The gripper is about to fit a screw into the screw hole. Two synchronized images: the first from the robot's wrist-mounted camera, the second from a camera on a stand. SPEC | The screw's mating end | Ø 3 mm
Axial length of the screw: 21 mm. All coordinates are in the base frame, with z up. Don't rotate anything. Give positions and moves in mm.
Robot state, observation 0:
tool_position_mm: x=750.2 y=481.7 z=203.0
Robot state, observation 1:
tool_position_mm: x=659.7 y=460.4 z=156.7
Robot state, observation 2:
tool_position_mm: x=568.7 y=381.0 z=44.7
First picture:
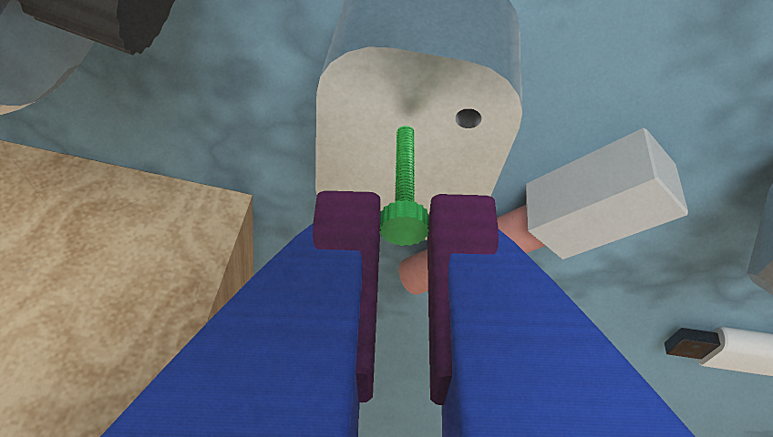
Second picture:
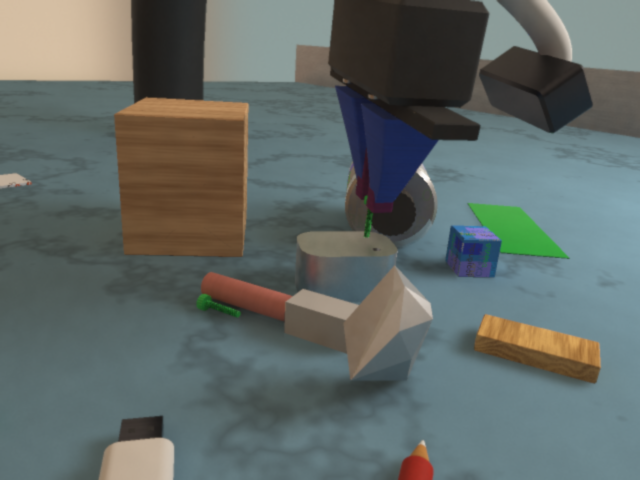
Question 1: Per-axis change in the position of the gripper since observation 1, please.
x=-91.0 y=-79.4 z=-112.0
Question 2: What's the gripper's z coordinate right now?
44.7
